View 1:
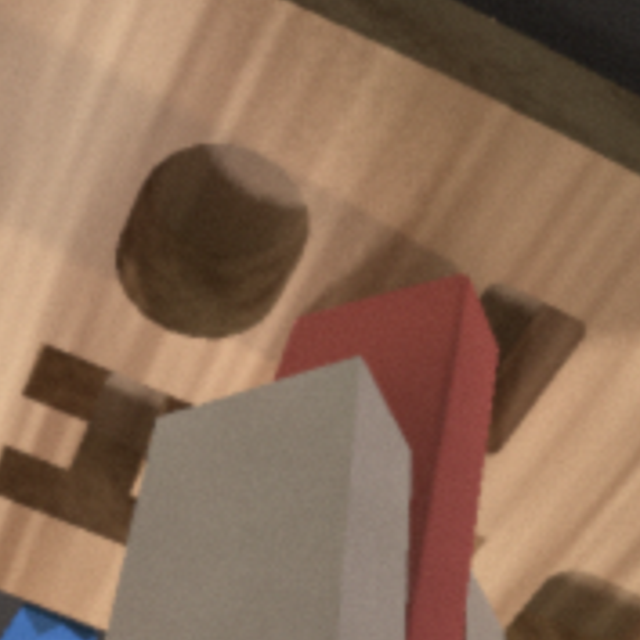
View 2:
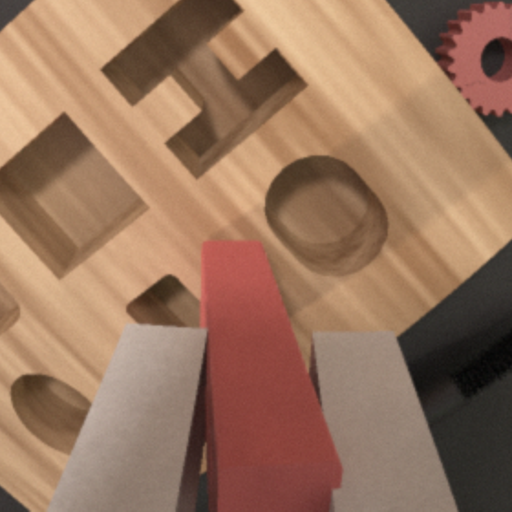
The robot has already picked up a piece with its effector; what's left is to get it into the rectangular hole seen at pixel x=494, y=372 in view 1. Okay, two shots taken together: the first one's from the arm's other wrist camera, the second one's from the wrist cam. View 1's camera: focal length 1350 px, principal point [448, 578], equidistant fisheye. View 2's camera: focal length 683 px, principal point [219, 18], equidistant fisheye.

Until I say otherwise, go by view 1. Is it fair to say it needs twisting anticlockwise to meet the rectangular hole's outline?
Yes
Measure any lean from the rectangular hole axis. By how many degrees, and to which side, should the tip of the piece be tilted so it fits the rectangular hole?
3.0° to the left
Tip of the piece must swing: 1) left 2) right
1
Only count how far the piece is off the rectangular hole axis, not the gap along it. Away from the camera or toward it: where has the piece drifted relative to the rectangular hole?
Toward it
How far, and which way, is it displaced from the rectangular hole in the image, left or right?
11.3 mm left
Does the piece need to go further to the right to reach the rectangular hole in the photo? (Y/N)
Y
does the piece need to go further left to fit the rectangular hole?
no
